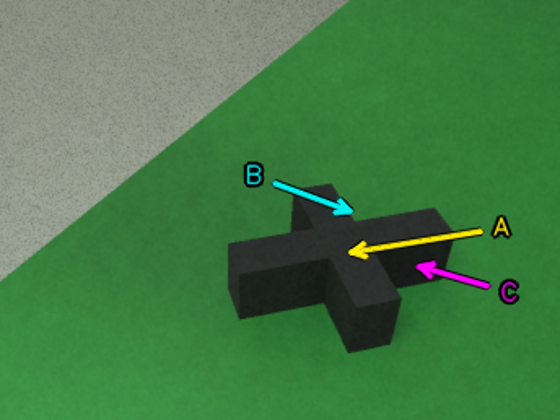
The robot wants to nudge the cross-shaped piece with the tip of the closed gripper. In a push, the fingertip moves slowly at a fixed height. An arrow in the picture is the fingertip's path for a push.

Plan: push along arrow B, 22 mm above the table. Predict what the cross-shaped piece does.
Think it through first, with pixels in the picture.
The push goes from [275, 183] to [349, 211].
In the picture, it goes mostly right.
The center of mass is at [339, 262]. Projected to the push's height, it's at [340, 255].
The push's line passes above the center of mass.
Pushing right, above the center of mass, turns it clockwise.
Answer: It slides, and turns clockwise by about 25° (seen from above).
